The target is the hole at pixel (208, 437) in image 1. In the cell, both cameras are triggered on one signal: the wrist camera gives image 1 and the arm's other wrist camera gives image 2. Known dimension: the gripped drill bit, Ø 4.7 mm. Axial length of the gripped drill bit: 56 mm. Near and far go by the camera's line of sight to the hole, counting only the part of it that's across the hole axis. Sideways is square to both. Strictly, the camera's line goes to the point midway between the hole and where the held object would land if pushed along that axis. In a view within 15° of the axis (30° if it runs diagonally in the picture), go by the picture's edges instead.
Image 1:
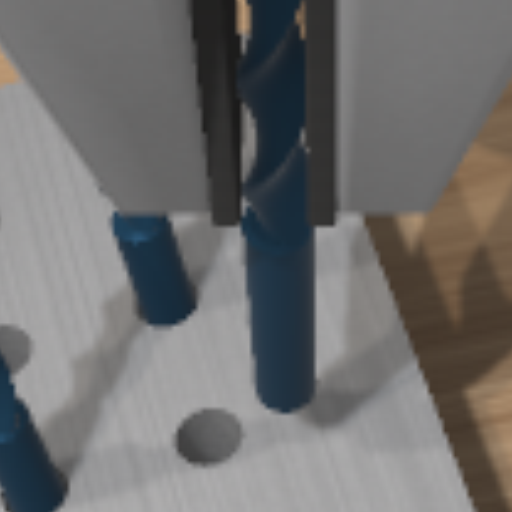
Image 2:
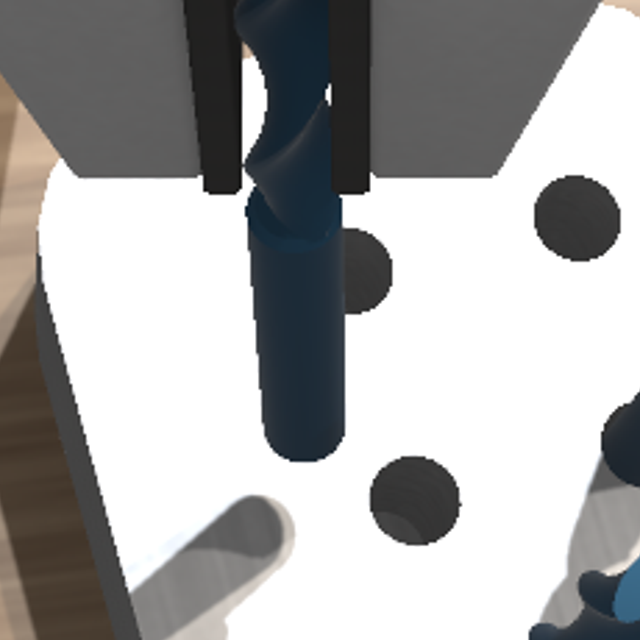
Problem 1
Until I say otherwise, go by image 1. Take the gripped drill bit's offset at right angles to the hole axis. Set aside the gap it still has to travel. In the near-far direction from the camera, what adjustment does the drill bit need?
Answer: Move it farther from the camera.
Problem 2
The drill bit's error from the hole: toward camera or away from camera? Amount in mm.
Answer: Toward camera, 3.6 mm.
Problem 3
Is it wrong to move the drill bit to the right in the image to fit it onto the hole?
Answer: Yes
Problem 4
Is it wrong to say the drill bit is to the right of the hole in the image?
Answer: No
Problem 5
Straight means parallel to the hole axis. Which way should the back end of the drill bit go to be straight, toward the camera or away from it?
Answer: Away from the camera, by 11°.
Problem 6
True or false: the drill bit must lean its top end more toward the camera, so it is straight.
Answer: False
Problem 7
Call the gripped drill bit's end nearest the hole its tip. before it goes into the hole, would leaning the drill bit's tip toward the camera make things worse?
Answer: no
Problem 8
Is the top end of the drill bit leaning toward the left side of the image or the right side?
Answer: Right side
